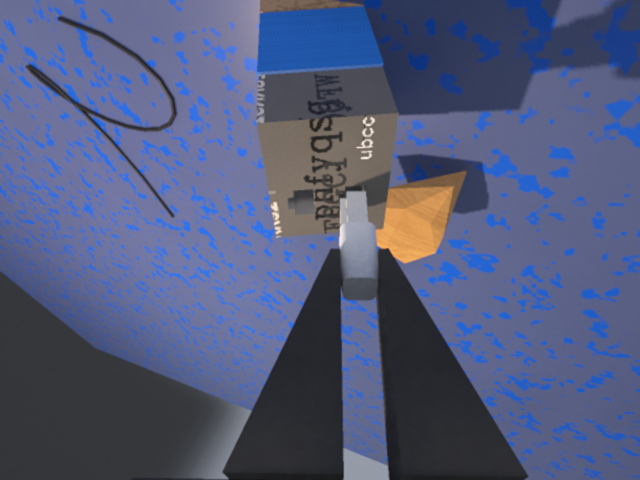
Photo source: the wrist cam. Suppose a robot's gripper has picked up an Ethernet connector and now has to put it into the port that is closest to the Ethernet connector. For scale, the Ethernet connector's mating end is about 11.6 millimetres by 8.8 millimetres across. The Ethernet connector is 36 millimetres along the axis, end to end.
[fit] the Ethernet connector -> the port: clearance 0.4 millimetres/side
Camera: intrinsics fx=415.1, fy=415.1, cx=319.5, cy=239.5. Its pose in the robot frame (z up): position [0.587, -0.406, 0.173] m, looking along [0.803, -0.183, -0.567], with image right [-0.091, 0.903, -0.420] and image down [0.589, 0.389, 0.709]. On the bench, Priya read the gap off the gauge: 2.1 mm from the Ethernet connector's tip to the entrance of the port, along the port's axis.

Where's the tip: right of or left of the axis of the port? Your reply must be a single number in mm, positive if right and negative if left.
-0.1
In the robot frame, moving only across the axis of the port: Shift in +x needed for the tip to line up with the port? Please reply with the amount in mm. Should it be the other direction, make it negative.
-0.1
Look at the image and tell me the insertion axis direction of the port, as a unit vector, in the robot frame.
[0.07, -0.48, -0.87]
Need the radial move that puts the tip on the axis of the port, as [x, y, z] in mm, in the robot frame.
[-0.1, 0.1, 0.0]
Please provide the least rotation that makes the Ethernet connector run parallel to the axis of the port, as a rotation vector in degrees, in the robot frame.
[-5, 0, 0]
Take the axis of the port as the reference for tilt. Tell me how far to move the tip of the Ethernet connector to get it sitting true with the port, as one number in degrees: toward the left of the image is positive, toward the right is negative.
5.1°
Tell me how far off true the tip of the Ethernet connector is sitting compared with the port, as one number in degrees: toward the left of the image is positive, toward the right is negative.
-5.1°
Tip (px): (355, 202)
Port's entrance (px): (355, 198)
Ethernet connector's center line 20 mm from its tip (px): (357, 246)
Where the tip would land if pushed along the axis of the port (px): (354, 198)
